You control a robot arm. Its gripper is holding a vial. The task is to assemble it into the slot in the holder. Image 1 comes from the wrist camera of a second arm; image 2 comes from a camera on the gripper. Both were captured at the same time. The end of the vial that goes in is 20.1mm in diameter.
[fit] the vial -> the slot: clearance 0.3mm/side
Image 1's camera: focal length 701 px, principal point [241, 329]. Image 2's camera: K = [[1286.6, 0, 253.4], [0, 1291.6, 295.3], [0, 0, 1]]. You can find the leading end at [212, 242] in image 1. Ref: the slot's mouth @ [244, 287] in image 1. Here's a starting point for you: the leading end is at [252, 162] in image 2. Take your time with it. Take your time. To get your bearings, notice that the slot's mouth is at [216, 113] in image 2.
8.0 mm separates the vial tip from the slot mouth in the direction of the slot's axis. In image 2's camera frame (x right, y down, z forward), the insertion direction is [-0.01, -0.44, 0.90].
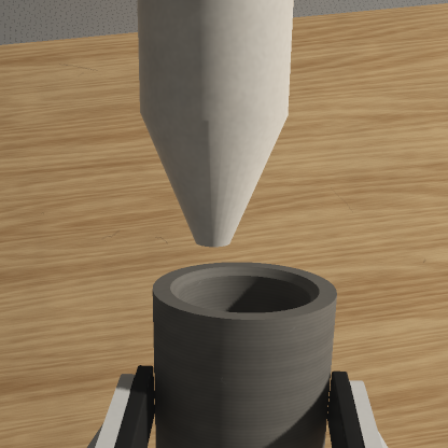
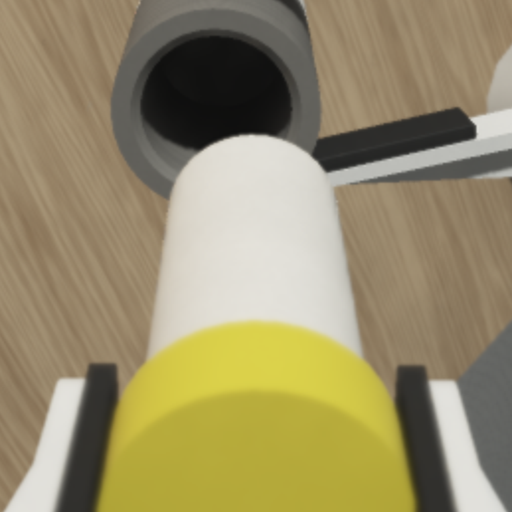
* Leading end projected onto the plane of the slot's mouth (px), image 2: [251, 142]
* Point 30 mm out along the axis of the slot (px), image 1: [250, 82]
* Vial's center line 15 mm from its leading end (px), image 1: [214, 136]

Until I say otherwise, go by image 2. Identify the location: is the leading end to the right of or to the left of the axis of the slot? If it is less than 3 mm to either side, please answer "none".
Right
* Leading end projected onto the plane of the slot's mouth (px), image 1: [212, 294]
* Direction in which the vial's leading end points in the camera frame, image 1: [-0.03, 0.93, 0.37]

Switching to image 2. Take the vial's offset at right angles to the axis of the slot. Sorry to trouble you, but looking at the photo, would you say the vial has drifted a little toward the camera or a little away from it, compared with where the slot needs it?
away
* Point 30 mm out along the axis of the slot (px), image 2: [210, 197]

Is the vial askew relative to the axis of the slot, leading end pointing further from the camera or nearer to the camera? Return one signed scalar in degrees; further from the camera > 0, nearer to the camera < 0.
0
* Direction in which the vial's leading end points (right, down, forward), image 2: [-0.01, -0.44, 0.90]
